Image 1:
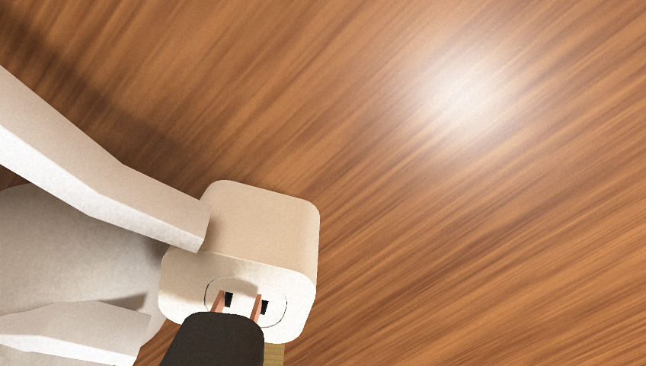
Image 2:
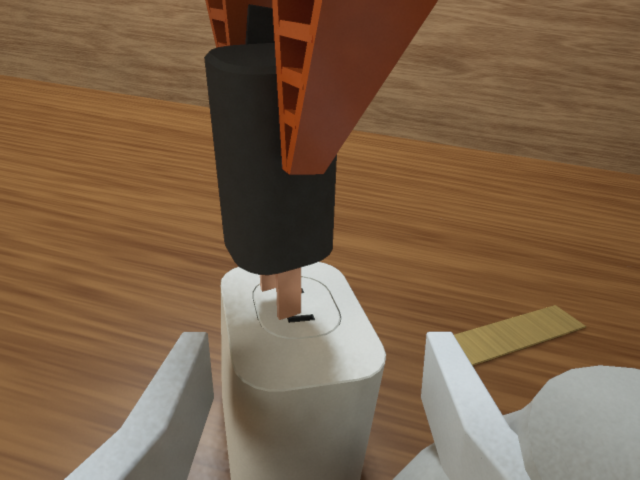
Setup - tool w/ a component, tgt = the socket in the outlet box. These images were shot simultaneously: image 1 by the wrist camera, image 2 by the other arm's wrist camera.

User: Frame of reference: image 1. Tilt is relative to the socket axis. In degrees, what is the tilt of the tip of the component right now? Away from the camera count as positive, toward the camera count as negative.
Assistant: +5.0°
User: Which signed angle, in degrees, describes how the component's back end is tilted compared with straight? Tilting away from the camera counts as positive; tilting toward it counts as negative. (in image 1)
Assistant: -5.0°
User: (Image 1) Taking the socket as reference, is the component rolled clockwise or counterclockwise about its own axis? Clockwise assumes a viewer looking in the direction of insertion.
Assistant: counterclockwise
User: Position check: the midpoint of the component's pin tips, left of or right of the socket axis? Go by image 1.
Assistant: left
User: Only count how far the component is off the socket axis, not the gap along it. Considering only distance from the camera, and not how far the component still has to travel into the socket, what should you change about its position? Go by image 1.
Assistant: Move it farther from the camera
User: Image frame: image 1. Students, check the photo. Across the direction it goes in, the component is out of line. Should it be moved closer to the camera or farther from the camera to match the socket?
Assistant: Farther
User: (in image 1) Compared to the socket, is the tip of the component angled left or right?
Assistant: Right.
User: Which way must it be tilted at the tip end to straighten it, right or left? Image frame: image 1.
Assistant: left
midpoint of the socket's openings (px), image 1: [245, 303]
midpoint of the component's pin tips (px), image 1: [241, 298]
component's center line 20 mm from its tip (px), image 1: [222, 347]
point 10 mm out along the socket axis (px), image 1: [238, 327]
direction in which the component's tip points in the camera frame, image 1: [0.04, -0.39, 0.92]
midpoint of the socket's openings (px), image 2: [295, 304]
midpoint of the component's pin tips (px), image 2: [280, 301]
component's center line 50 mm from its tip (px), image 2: [274, 124]
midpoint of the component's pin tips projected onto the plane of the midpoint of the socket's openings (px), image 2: [279, 309]
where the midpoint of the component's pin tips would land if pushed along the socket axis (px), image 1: [243, 292]
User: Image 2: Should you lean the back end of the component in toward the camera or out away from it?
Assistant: away
